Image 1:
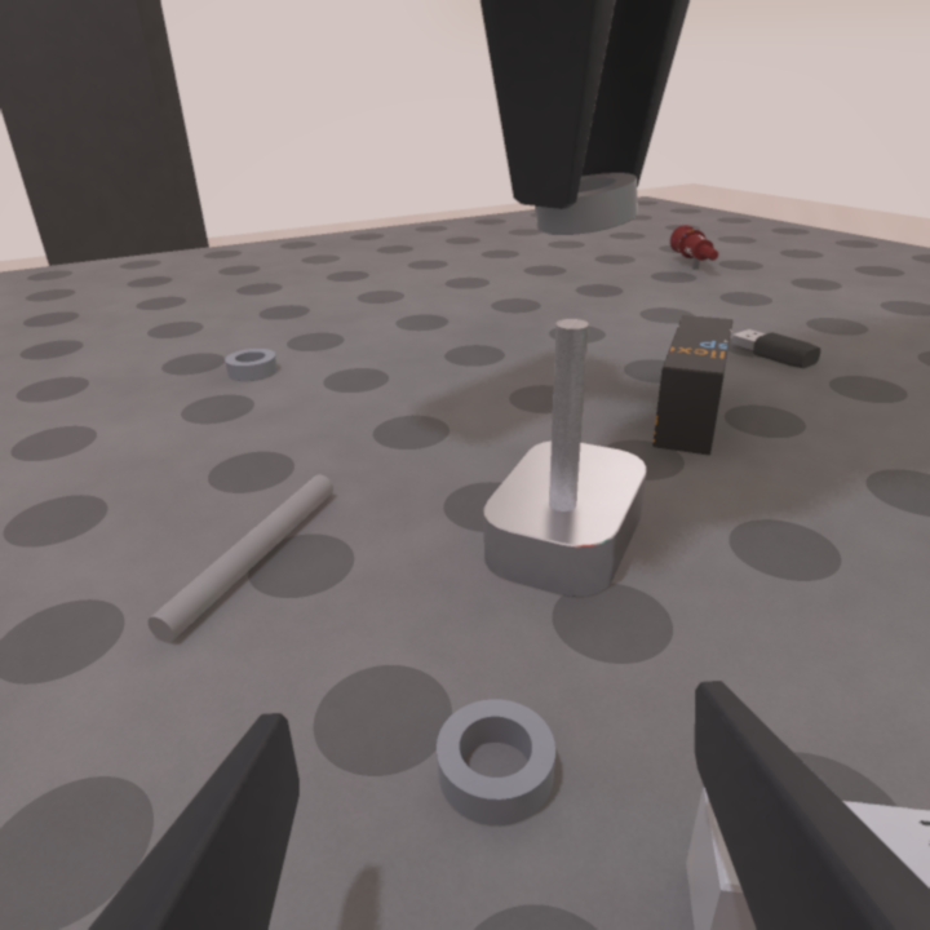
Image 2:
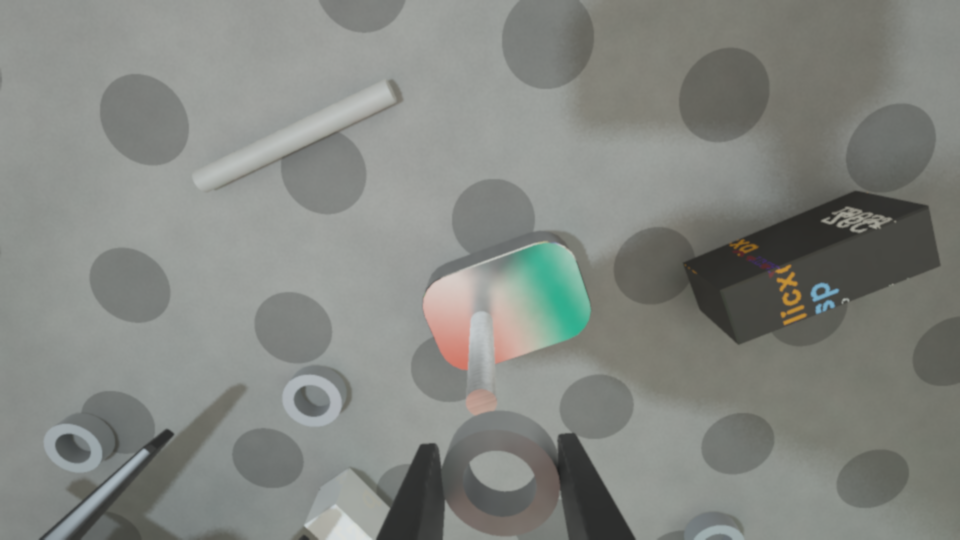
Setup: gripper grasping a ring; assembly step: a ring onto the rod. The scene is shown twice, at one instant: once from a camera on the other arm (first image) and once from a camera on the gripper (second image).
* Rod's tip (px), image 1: (572, 323)
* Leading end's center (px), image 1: (587, 221)
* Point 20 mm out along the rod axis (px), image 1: (577, 231)
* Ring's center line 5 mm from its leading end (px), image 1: (584, 196)
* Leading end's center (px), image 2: (502, 460)
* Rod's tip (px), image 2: (481, 402)
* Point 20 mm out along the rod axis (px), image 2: (481, 459)
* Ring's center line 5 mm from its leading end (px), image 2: (500, 476)
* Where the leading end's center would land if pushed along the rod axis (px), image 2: (499, 400)
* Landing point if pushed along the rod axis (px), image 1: (581, 318)
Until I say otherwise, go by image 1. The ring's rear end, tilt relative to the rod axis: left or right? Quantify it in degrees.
8° left
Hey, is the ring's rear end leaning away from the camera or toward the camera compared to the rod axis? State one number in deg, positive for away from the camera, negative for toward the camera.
-3
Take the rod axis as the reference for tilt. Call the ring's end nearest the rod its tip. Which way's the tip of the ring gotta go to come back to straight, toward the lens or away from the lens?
Toward
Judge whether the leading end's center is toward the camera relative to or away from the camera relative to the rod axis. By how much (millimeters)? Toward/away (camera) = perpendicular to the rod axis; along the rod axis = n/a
3.8 mm away
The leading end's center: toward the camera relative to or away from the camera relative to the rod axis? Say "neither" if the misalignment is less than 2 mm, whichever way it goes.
Away
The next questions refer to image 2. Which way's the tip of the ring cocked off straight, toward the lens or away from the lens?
Away
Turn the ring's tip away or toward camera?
toward
